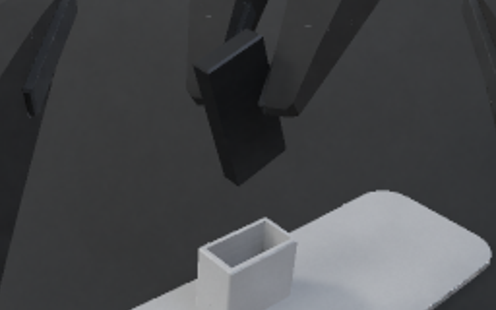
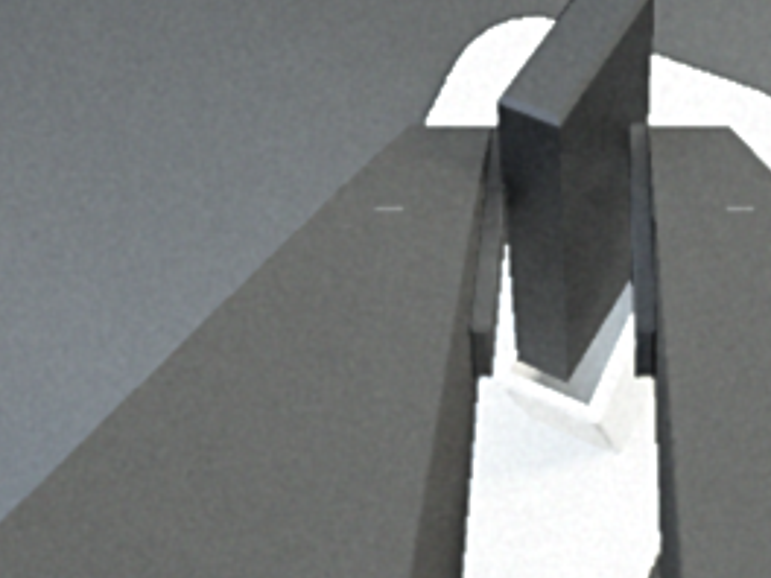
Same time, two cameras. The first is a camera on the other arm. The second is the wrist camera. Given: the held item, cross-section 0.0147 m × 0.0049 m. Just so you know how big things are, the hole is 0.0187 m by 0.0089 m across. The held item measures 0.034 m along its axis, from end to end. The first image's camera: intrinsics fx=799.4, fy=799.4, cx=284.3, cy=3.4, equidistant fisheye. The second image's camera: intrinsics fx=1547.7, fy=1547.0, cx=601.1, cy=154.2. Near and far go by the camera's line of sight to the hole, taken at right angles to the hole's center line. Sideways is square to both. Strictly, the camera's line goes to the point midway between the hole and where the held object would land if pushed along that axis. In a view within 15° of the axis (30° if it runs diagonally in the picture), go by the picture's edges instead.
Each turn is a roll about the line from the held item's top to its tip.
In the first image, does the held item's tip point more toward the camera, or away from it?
away
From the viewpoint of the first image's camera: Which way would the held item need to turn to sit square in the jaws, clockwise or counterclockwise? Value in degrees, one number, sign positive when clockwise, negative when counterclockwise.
-27
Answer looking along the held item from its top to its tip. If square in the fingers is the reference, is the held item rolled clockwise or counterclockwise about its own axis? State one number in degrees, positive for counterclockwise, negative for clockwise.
-27
